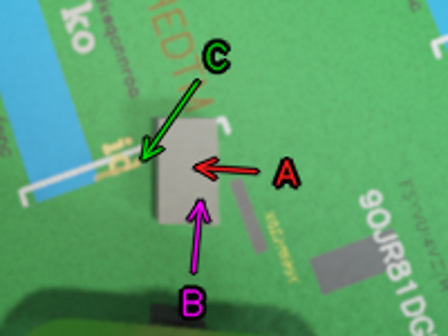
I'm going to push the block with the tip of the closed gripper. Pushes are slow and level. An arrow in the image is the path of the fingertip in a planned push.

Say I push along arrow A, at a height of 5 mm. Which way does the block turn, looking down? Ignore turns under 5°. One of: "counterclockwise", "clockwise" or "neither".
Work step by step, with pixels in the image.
The push goes from (256, 171) to (197, 167).
In the image, it goes mostly left.
The center of mass is at (184, 168).
The push's line passes through the center of mass.
Pushing left, through the center of mass, slides it with almost no turn.
Answer: neither
